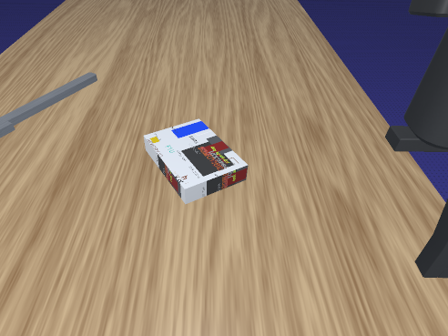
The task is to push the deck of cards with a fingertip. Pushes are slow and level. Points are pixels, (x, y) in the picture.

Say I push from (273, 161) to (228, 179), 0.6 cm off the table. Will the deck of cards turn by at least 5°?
Yes
